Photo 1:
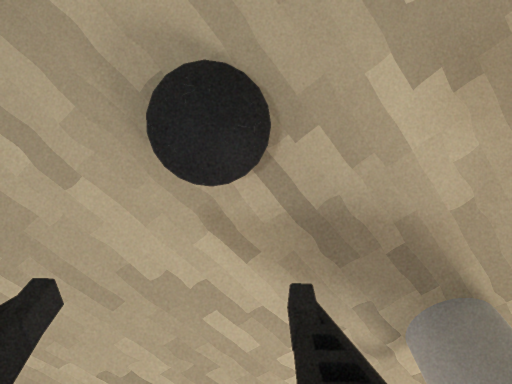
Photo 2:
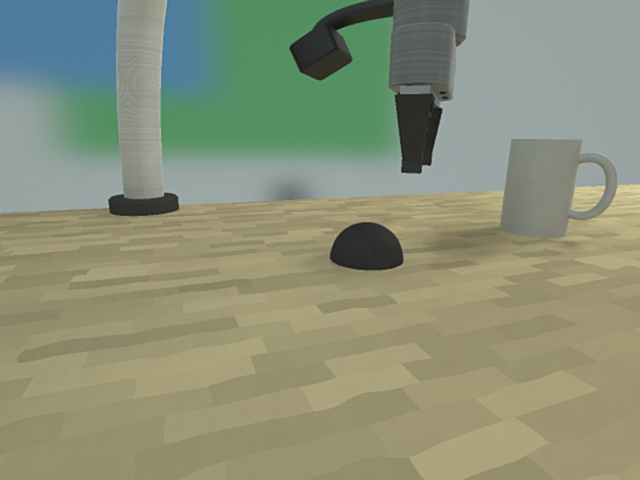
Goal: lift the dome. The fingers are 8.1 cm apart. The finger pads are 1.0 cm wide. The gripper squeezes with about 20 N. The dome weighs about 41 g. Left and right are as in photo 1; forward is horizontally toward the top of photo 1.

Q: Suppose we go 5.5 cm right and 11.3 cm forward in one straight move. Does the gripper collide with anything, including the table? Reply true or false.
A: false
